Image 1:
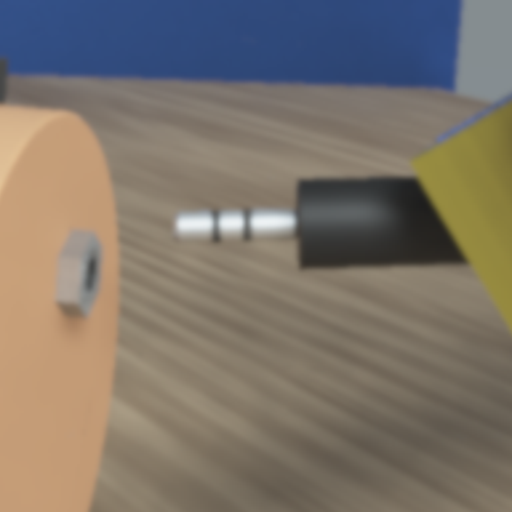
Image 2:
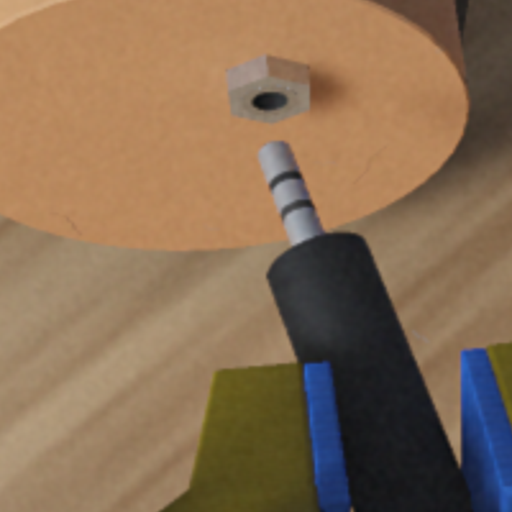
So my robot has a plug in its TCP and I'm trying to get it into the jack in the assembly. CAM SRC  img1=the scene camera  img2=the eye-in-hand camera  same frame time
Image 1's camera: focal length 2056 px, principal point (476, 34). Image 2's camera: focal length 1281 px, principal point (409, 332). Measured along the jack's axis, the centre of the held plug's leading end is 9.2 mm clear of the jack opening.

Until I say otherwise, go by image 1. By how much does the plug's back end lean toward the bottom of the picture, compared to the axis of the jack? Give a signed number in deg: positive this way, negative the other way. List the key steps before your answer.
Leading end at (173, 227)
20 mm back along its center line: (351, 222)
If it were straight, that would be at (348, 244)
The difference has a component of 23.1 px toward the top of the picture
At about 8.91 px/mm, that's 23.1 / 8.91 = 2.6 mm
Its back end leans asin(2.6 / 20) = 7° that way, so its leading end points toward the bottom of the picture
=> -7

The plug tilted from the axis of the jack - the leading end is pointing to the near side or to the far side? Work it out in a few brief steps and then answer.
If it were straight, the plug would be seen about 77° from end-on
It's seen about 89° from end-on
Its back end leans 89 - 77 = 12° to the far side, so its leading end points to the near side
=> Near side

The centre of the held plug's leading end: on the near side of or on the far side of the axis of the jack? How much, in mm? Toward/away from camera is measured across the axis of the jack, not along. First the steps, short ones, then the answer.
Image 1: leading end at (173, 227), jack at (90, 274)
Image 2: leading end at (272, 147), jack at (269, 100)
Let g be the gap along the axis, d the offset away from image 1's camera, and s the offset downward in image 1
s ≈ -6.2 mm
In image 1 it looks 8.5 mm out along the axis: 0.96 g + 0.27 d = 8.5
In image 2 it looks -0.2 mm across the axis (right is positive): 0.98 d - 0.18 s = -0.2
Solving: g = 9.2 mm, d = -1.3 mm
=> 1.3 mm to the near side
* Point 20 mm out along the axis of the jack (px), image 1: (263, 292)
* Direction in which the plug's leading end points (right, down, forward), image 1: [-0.99, 0.02, -0.13]
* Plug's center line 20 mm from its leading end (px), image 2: (338, 314)
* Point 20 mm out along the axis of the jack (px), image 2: (285, 270)
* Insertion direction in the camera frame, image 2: [-0.12, -0.93, 0.34]
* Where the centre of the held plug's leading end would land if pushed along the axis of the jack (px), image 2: (265, 69)
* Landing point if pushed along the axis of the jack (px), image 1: (94, 219)
